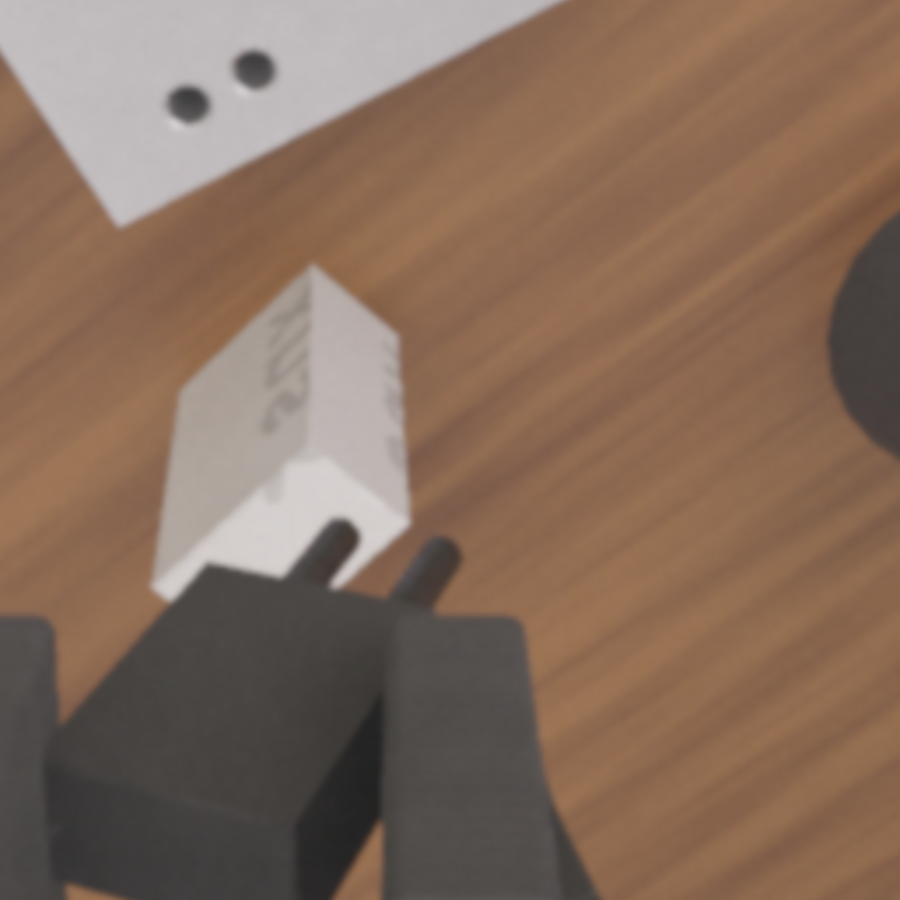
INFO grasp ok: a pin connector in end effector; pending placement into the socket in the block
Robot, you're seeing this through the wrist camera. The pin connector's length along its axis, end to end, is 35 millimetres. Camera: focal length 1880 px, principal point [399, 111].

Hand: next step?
Swing the pin connector's rear end 24° right, pivoting on its tip. Twist it 26° counterclockwise, as seen from its rear end. Move the pin connector 16.5 mm left and 8.8 mm towards the camera. Then push it straight in.
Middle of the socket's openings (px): [220, 90]
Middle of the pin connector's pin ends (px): [392, 544]
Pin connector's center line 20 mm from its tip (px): [274, 705]
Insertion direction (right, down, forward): [-0.03, -0.38, 0.92]
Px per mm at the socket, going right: 9.6
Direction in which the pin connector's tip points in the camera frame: [0.38, -0.32, 0.87]
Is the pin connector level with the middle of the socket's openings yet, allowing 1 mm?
No
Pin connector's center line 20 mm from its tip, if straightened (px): [401, 729]
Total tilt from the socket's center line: 24°
